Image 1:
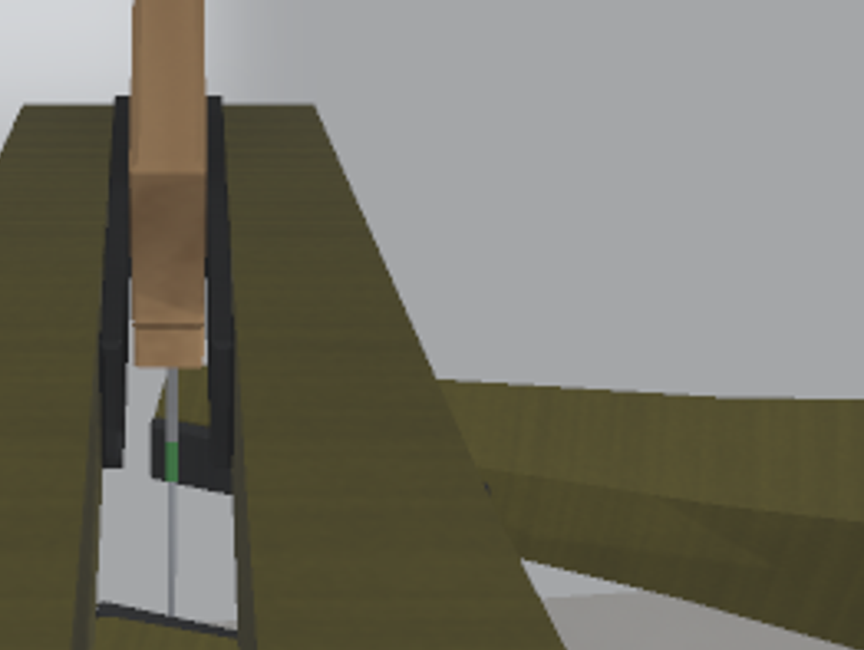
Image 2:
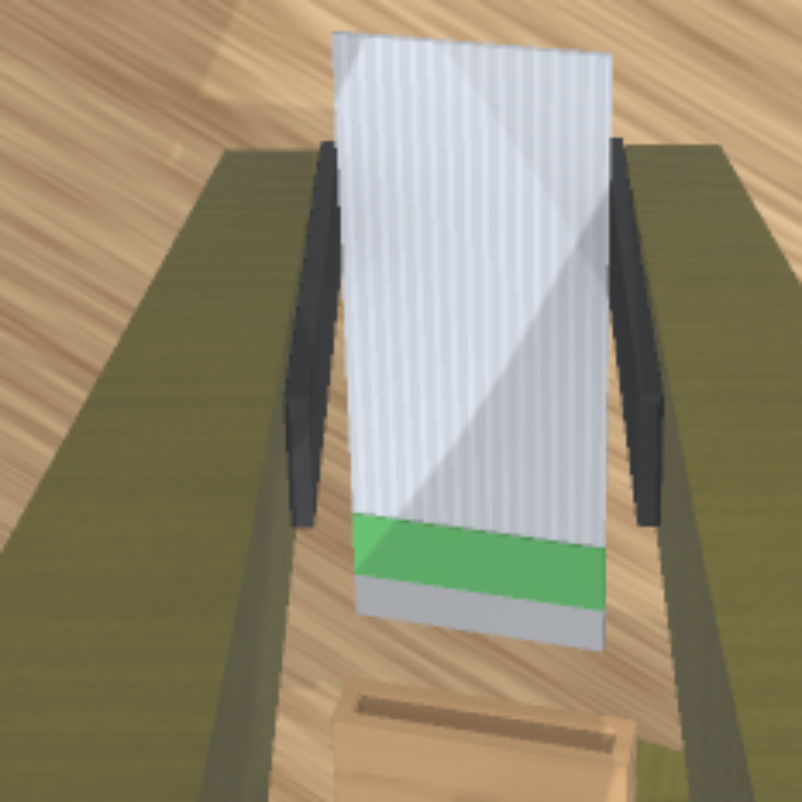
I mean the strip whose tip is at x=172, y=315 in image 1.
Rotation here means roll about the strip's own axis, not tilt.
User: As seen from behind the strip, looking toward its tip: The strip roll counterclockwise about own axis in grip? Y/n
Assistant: no
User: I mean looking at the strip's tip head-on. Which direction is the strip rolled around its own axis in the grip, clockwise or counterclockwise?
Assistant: counterclockwise
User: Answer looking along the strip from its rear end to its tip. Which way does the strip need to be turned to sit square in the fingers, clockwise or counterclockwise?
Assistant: counterclockwise
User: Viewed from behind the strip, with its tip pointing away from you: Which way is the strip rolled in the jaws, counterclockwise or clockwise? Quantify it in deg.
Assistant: clockwise, 13°
